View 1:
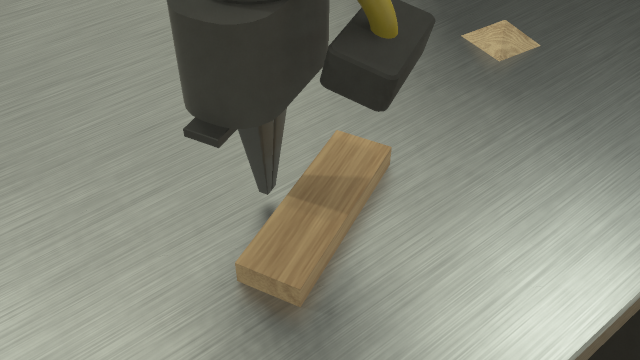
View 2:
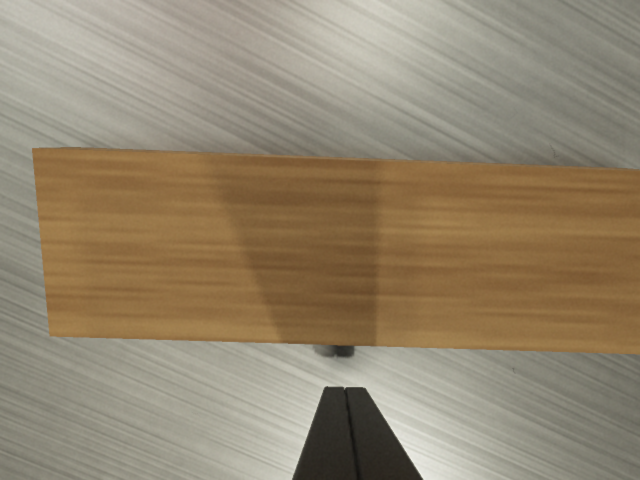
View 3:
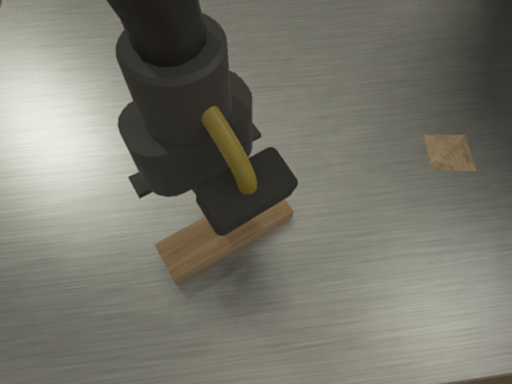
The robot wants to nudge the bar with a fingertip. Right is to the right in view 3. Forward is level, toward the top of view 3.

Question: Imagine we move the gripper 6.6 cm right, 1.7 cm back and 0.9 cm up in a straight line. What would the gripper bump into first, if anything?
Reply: The bar
